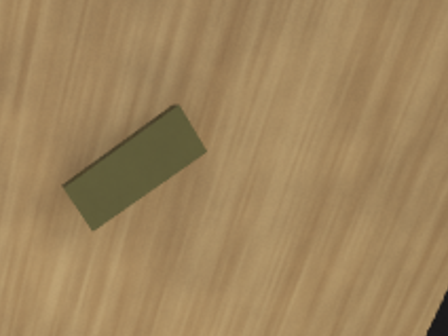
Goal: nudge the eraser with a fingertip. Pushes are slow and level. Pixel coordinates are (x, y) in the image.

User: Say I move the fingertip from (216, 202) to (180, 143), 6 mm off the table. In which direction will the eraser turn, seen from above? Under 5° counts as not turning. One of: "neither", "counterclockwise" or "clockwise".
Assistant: counterclockwise
